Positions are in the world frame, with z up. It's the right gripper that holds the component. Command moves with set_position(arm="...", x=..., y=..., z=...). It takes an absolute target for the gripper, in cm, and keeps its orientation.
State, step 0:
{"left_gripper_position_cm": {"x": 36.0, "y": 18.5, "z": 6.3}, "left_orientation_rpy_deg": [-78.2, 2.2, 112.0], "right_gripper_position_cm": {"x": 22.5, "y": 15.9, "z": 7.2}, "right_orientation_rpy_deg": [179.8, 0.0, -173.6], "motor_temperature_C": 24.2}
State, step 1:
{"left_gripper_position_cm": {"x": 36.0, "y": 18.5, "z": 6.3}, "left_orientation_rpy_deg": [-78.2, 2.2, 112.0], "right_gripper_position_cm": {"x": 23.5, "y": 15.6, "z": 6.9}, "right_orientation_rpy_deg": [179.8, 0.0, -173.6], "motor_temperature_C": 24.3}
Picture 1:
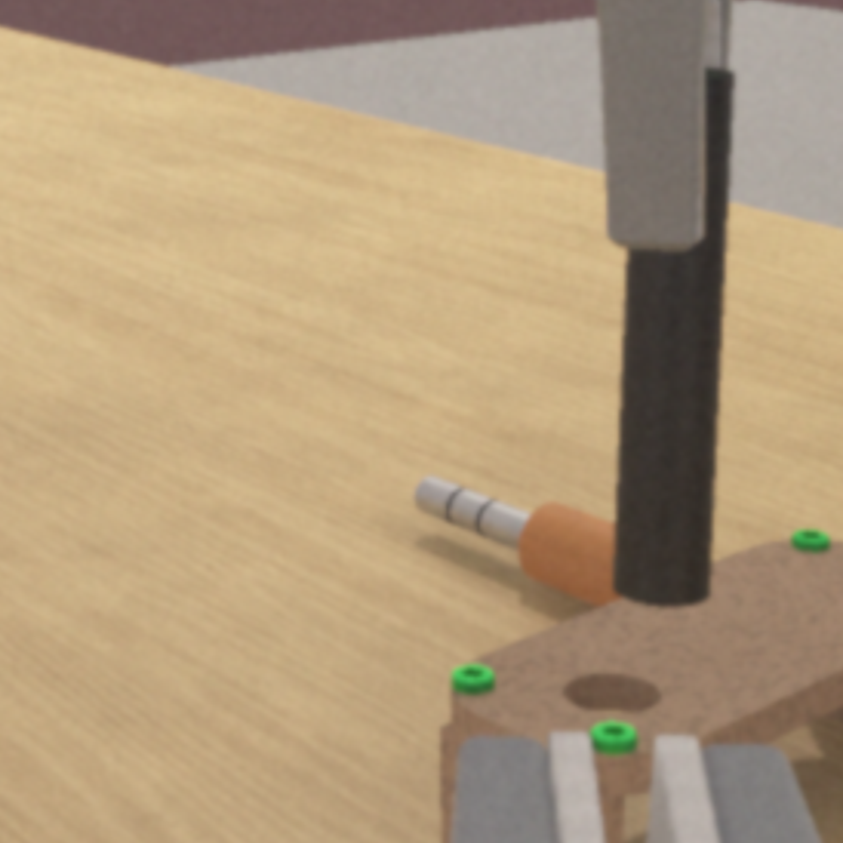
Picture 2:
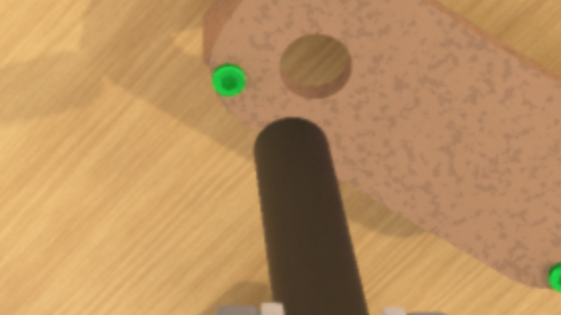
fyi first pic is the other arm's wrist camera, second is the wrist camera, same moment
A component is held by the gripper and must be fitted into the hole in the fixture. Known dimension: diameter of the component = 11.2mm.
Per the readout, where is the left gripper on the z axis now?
6.3 cm
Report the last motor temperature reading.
24.3 C
